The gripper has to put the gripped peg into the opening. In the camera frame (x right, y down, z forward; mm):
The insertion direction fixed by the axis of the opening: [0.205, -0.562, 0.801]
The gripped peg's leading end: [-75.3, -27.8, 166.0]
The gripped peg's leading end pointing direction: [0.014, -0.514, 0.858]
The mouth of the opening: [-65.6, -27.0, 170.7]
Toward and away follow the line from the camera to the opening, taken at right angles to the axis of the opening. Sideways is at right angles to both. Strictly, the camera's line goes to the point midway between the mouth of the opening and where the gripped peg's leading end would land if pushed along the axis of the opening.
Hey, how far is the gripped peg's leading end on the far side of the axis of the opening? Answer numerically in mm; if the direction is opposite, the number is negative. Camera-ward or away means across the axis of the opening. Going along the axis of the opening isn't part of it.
5.1
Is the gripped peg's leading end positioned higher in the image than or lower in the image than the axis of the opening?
Higher
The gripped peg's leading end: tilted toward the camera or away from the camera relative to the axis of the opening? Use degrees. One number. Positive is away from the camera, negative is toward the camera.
11.3
